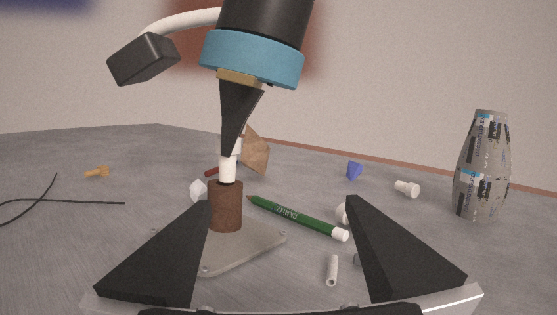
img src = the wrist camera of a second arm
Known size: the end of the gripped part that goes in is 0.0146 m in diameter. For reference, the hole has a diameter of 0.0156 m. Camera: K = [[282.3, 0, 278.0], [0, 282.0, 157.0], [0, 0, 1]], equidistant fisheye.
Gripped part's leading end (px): (227, 180)
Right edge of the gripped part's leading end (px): (235, 180)
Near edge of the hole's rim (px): (225, 185)
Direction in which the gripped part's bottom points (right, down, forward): [-0.07, 0.97, 0.23]
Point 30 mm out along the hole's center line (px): (226, 146)
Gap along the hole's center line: 2.4 mm
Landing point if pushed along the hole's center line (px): (226, 183)
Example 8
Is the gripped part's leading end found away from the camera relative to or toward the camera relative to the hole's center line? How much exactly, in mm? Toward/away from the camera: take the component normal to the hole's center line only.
Unclear from this view: probably between 7.0 mm toward and 5.0 mm away. I'd look again from closer, or from another side.
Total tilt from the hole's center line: 2 degrees
